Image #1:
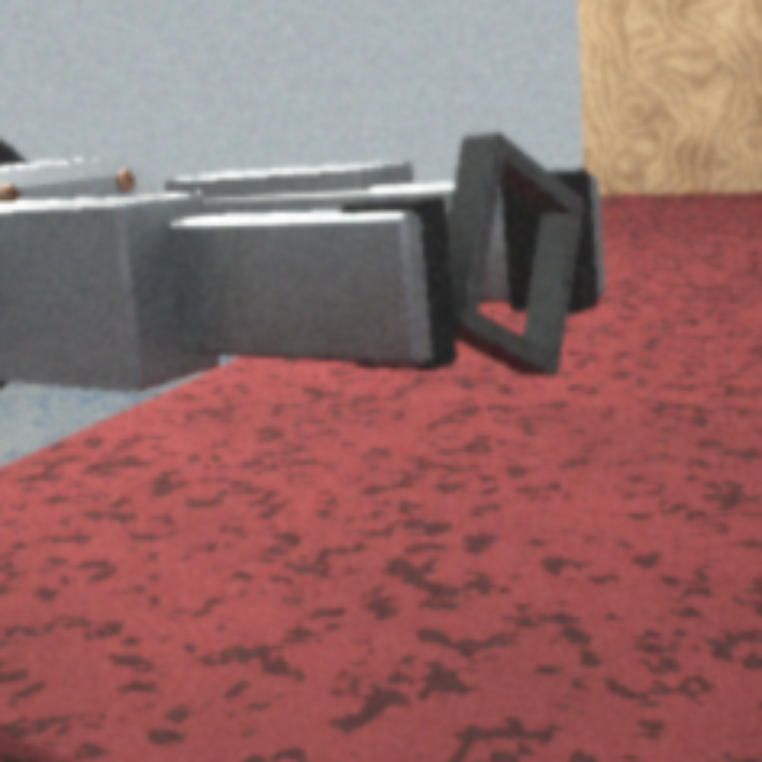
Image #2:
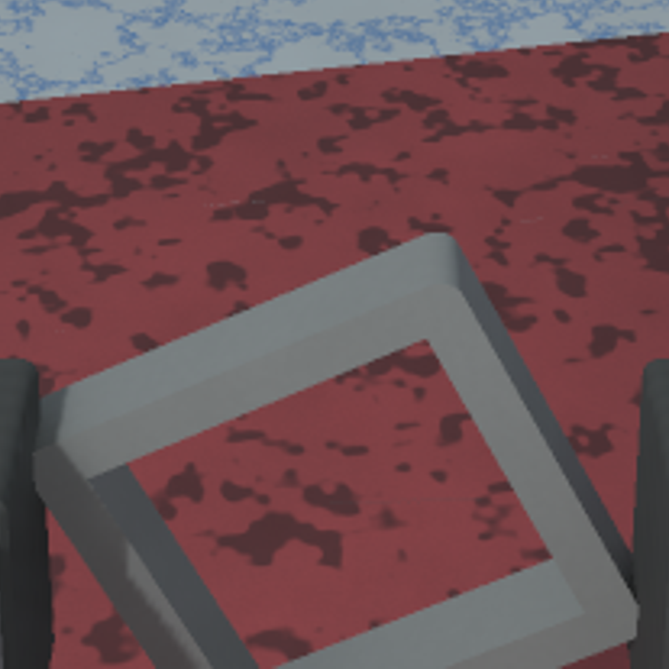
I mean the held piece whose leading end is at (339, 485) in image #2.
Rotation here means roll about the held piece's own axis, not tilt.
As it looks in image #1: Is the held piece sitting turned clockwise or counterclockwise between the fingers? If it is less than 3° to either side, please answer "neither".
Clockwise
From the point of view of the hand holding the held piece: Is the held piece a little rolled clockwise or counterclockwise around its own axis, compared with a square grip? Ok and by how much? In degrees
26° counterclockwise
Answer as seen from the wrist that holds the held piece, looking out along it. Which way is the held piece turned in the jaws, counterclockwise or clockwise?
Counterclockwise
